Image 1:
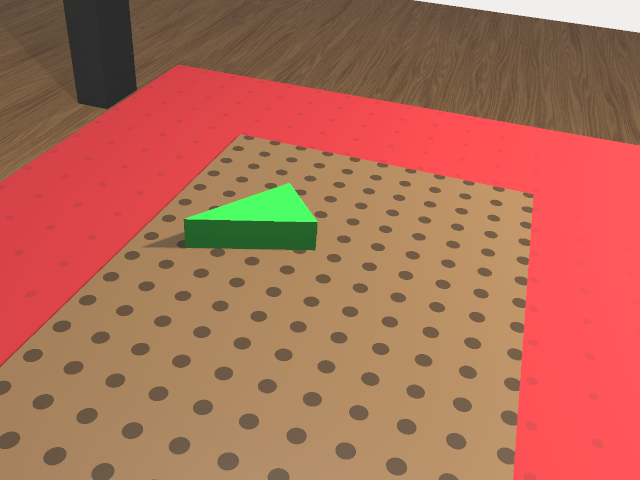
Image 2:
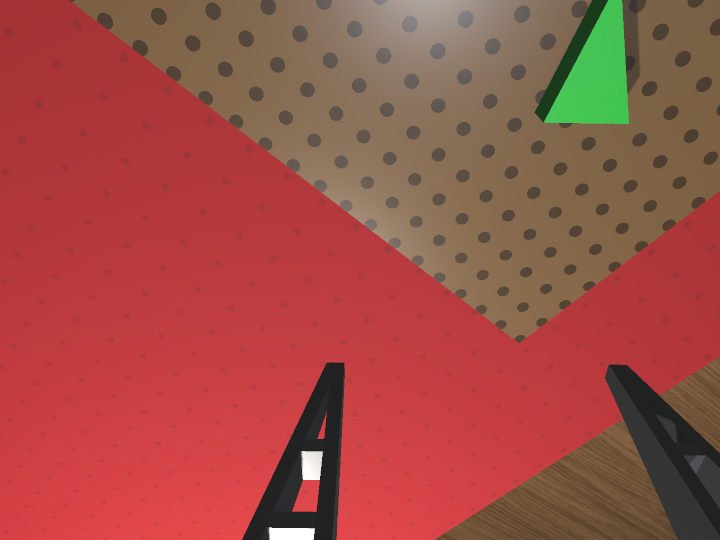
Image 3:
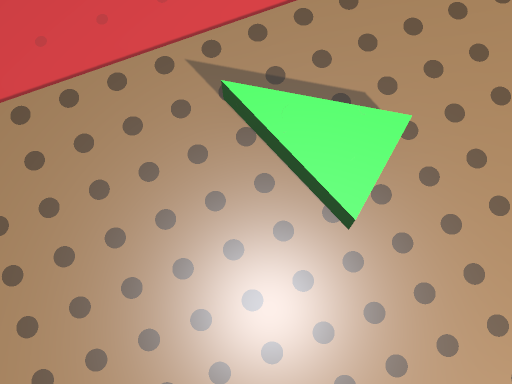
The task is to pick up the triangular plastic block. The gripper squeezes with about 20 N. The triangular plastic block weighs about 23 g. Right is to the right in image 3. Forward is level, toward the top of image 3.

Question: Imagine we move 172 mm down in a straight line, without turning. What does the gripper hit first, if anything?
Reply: Nothing
